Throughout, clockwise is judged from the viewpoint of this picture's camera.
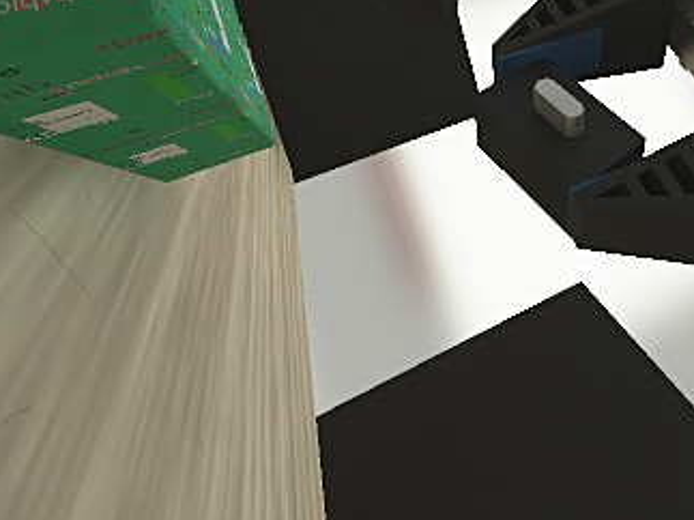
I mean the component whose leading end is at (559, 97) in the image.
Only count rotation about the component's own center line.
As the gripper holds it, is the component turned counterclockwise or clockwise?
Counterclockwise
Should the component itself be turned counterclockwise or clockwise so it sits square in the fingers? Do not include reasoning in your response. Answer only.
Clockwise
